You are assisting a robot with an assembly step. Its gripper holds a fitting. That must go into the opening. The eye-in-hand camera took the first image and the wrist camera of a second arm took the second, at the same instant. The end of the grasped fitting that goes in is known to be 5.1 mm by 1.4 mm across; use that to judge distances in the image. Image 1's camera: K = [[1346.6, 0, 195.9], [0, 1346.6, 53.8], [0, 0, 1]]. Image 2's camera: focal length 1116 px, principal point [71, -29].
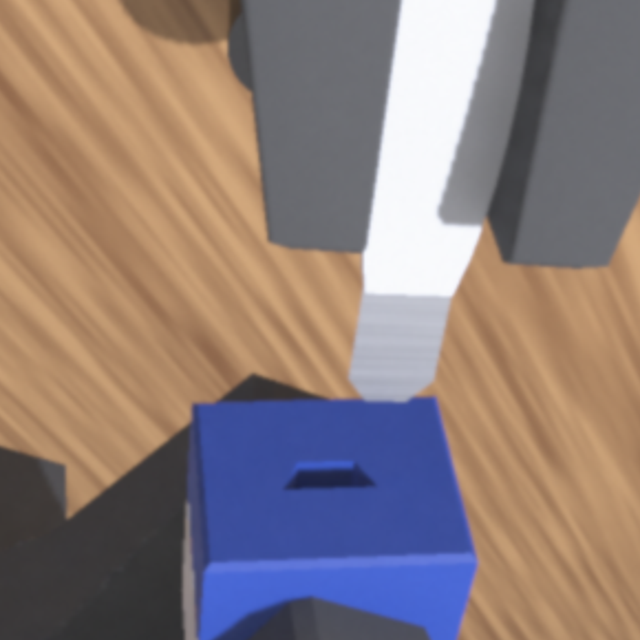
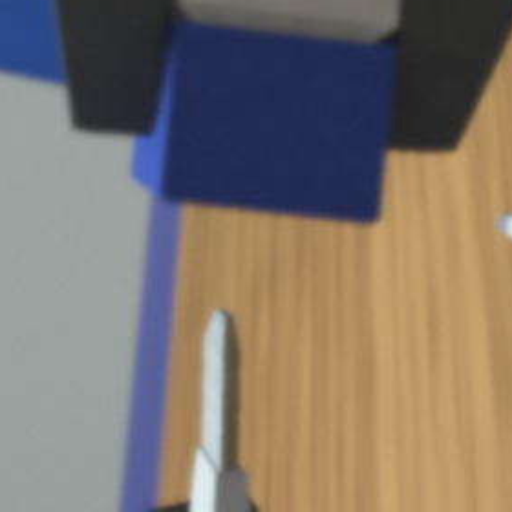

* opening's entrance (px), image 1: [328, 474]
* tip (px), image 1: [384, 396]
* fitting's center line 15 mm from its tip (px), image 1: [420, 205]
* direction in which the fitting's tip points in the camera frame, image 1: [-0.06, 0.84, 0.53]
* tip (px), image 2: [224, 312]
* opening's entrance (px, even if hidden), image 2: [240, 201]
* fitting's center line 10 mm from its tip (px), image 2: [221, 470]
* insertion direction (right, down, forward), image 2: [0.11, -0.99, 0.12]
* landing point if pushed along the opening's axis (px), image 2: [235, 197]
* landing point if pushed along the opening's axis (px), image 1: [371, 470]
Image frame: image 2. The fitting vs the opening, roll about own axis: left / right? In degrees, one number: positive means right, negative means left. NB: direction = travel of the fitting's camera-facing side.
3.0
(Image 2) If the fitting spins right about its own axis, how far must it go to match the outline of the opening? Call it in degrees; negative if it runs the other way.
-3.0
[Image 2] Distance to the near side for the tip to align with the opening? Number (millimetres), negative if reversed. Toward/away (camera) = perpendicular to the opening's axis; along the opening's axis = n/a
3
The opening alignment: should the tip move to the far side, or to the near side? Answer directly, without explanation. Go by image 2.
near side
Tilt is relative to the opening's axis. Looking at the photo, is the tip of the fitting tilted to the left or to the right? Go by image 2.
To the left.
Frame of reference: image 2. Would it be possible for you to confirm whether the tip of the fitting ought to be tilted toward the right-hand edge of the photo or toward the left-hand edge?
It ought to be tilted toward the right-hand edge.
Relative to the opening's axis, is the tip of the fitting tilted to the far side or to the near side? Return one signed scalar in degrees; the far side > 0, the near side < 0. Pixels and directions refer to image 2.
-2.6
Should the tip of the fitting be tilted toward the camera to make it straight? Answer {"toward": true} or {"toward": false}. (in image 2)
{"toward": false}
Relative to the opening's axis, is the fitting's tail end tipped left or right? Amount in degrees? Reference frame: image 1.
right, 0.3°
